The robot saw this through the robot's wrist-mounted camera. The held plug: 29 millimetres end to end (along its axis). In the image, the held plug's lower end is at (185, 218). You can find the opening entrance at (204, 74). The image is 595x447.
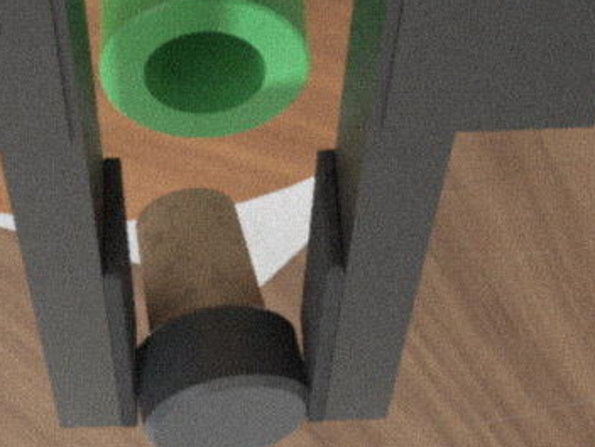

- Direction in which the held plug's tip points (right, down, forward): [-0.15, -0.87, 0.46]
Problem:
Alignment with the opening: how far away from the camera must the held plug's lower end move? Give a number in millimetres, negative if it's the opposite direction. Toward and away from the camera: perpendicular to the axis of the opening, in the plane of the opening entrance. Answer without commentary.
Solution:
-13.7
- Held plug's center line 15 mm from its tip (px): (207, 320)
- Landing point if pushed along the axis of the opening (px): (183, 146)
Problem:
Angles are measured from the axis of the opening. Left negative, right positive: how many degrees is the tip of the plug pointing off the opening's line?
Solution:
-9°
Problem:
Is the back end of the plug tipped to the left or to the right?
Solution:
right
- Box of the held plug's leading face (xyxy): [135, 187, 235, 248]
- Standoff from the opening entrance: 11.4 mm
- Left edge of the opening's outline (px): (143, 77)
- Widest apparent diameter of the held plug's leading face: 102 px
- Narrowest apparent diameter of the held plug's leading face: 58 px
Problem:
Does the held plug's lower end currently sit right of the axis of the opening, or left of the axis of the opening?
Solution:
Left
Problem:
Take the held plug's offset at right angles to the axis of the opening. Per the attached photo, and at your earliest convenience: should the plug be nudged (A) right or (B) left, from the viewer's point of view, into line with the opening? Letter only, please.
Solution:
A
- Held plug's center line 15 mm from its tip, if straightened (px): (188, 321)
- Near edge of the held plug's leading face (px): (184, 188)
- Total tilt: 9°
